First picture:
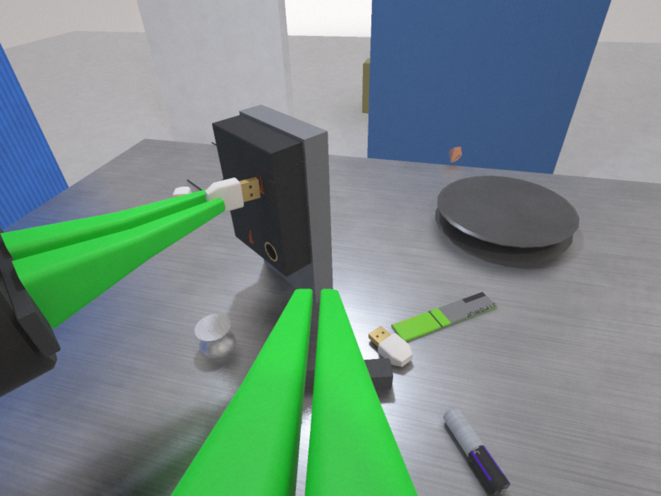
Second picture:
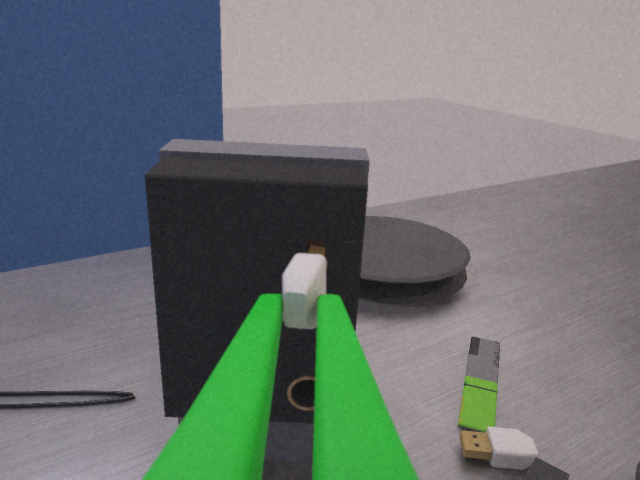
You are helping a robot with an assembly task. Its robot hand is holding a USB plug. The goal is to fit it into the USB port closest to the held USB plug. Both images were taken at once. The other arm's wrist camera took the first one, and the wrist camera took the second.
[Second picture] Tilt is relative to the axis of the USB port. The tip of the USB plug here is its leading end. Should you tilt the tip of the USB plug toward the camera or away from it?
toward
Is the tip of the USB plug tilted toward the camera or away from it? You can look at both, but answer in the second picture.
away
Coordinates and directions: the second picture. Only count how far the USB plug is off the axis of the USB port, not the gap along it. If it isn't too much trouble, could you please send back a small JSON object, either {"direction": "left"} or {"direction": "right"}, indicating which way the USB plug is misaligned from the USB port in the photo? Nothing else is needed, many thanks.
{"direction": "right"}
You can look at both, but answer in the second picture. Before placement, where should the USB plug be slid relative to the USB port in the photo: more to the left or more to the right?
It should be slid more to the left.
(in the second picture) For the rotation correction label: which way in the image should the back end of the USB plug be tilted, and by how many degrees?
Right, 10°
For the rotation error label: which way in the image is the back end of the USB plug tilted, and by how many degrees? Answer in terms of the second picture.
Left, 10°
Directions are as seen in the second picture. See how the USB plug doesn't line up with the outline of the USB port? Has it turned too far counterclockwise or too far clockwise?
counterclockwise
